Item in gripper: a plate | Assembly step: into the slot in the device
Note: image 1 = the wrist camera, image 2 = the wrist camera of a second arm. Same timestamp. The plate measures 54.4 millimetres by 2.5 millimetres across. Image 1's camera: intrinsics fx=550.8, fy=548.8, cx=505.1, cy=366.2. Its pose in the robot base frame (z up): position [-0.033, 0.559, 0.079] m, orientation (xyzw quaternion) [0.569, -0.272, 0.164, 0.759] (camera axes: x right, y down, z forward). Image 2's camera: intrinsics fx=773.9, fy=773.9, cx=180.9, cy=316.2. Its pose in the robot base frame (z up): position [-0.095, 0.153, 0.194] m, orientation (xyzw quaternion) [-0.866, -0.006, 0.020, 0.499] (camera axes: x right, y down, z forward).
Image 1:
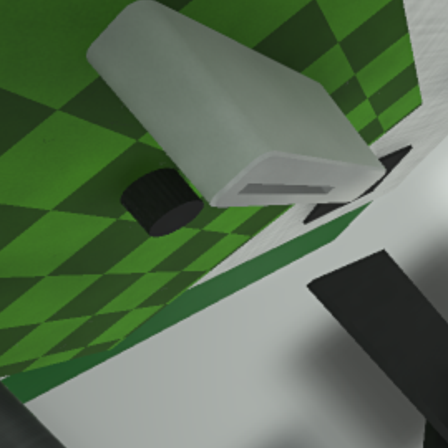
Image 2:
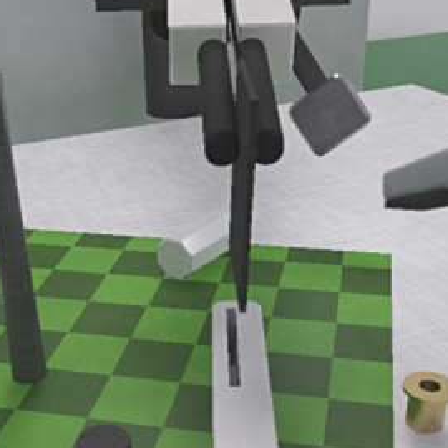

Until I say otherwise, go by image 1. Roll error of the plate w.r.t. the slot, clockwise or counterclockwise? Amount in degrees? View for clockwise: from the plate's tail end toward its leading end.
3° counterclockwise
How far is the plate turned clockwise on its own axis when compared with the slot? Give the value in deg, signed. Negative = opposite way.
-3
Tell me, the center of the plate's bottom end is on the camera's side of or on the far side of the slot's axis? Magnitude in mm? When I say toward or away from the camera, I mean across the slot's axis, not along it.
6.8 mm to the camera's side
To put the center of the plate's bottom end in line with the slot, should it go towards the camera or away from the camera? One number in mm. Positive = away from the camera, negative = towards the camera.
6.8
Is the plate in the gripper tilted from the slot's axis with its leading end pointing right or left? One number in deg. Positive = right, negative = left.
-2
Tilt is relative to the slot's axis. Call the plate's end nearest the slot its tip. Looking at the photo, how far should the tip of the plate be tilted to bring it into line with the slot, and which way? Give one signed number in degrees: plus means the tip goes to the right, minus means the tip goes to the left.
2°
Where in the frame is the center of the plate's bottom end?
(351, 264)
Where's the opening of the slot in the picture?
(294, 189)
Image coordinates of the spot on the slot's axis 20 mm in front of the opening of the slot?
(342, 248)
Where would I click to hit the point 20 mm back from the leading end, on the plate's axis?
(400, 319)
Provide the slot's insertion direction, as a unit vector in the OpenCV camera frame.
[-0.60, -0.77, -0.20]
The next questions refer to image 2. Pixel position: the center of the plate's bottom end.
(236, 275)
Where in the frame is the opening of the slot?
(232, 343)
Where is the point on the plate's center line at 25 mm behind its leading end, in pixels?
(239, 212)
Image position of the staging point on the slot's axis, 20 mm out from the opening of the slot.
(232, 297)
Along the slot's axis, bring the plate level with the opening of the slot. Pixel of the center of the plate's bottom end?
(236, 334)
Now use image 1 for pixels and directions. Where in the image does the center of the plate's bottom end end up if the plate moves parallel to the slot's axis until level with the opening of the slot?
(288, 186)
